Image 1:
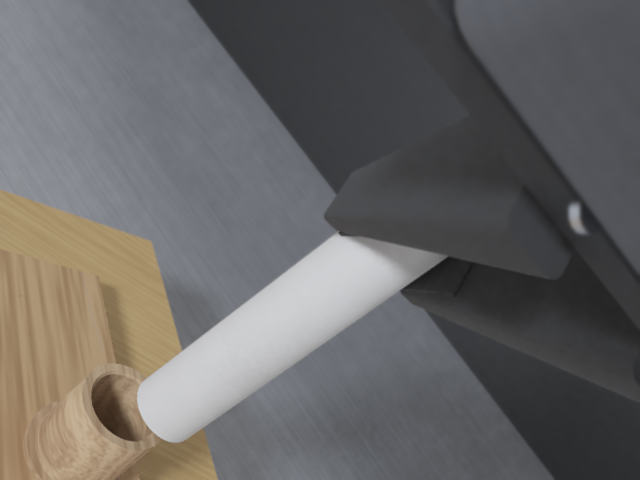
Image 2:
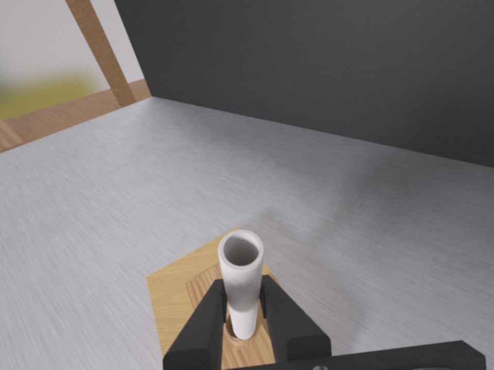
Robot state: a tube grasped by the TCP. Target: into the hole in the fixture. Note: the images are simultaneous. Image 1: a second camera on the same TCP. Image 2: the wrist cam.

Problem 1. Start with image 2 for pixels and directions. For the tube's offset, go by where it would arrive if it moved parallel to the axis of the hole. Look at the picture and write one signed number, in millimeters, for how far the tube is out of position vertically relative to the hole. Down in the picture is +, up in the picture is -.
+4 mm
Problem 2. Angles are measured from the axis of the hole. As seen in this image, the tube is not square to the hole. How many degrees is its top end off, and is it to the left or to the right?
4 degrees, to the right
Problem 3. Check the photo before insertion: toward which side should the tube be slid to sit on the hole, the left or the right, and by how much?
The left, 6 mm
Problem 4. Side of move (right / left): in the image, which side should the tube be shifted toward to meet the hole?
Left
